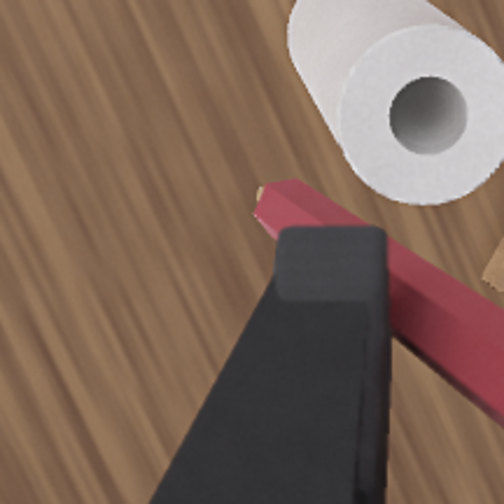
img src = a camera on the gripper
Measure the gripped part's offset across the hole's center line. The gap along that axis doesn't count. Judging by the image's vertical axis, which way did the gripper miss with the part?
Down

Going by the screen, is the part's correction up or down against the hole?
The correction is up on the screen.

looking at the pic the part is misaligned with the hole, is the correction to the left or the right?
to the right

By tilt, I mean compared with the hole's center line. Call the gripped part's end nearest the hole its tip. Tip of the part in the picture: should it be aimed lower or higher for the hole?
higher

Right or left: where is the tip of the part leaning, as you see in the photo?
left

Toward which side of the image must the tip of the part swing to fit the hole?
Right
